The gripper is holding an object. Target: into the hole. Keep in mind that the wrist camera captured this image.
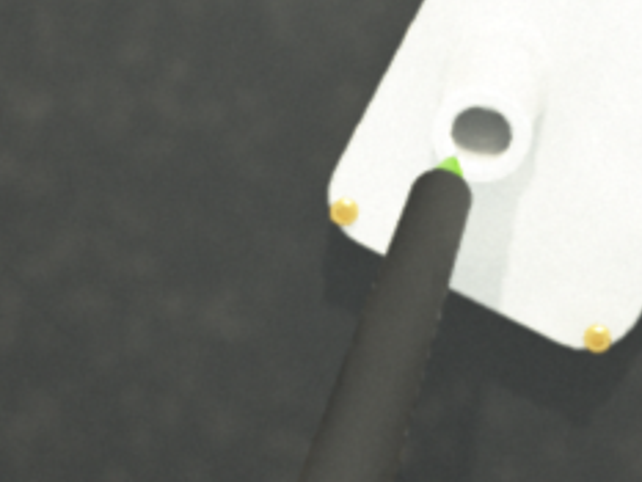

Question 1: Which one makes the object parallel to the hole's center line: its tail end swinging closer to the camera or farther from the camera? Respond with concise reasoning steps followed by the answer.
If it were straight, the object would be seen about 22° from end-on
It's seen about 27° from end-on
Its tail end leans 27 - 22 = 5° farther from the camera, so its leading end points closer to the camera
Answer: closer

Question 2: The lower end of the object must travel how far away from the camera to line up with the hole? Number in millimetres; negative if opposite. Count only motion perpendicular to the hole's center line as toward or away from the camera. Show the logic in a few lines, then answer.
Leading end at (455, 153), hole at (480, 137)
Gap along the axis ≈ 15.4 mm
Pushed straight in, it lands at (465, 120)
Its miss has a component of 12.4 px closer to the camera
Scale that way ≈ 5.72 px/mm
Offset = 12.4 / 5.72 = 2.2 mm
Answer: 2.2

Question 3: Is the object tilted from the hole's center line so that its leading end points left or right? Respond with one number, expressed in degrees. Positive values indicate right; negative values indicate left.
1
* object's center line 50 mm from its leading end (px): (394, 338)
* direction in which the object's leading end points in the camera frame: [0.06, -0.36, 0.93]
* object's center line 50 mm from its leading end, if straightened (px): (408, 305)
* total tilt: 5°
